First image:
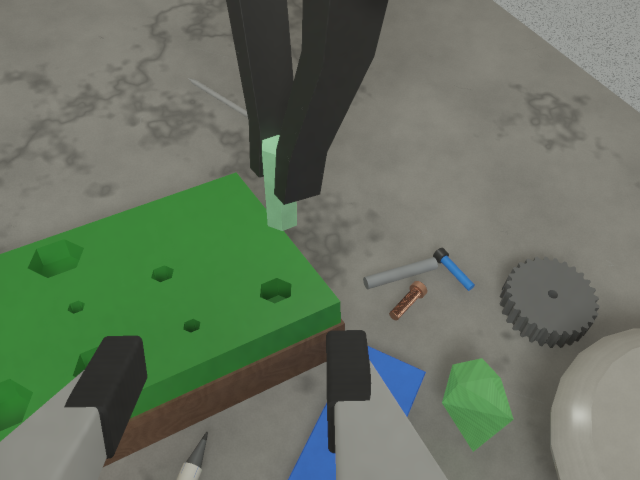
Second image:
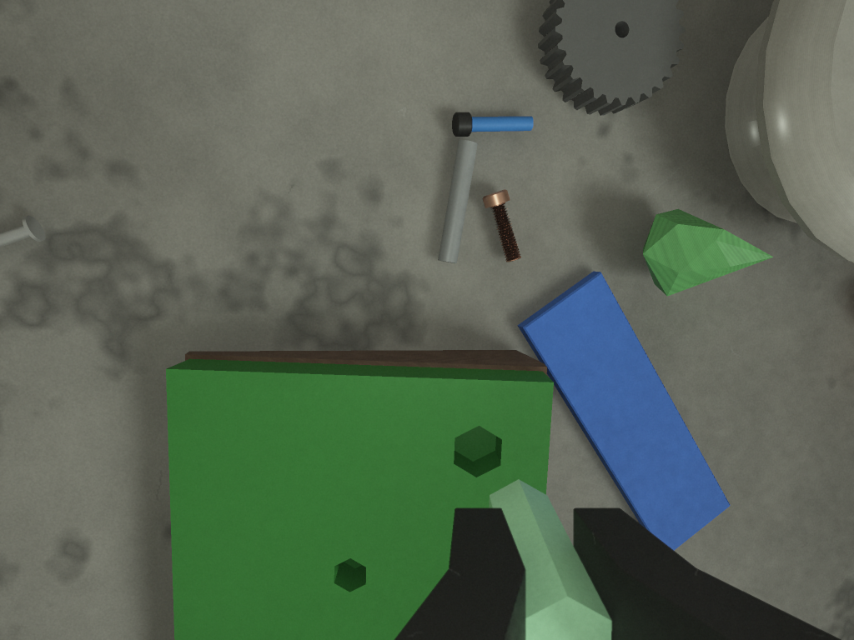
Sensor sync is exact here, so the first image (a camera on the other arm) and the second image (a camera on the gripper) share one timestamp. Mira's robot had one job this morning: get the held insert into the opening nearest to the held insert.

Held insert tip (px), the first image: (282, 220)
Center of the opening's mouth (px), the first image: (275, 290)
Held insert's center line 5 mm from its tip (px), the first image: (282, 211)
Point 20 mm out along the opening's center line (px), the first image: (272, 259)
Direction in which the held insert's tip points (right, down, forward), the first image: [0.01, 0.75, 0.66]
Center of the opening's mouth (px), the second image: (477, 451)
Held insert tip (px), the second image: (517, 511)
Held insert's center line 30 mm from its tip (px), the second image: (551, 605)
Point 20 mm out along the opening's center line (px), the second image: (485, 481)
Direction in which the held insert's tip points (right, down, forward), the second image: [0.01, -0.10, 0.99]
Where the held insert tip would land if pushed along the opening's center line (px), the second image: (491, 437)
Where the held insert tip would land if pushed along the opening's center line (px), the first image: (288, 291)

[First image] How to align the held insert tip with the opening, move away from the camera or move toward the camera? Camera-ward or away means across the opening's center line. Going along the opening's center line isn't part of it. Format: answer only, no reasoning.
Away

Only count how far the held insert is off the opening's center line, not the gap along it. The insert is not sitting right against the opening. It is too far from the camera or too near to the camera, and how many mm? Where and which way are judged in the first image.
Too near to the camera, by 2 mm.

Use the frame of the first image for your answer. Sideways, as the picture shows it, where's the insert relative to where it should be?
Too far right

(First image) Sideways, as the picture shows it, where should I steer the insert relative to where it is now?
Further left

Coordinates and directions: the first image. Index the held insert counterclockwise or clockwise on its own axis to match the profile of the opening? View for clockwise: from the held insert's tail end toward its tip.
Clockwise

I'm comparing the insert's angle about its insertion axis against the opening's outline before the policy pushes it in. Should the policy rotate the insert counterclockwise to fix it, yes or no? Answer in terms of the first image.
No.
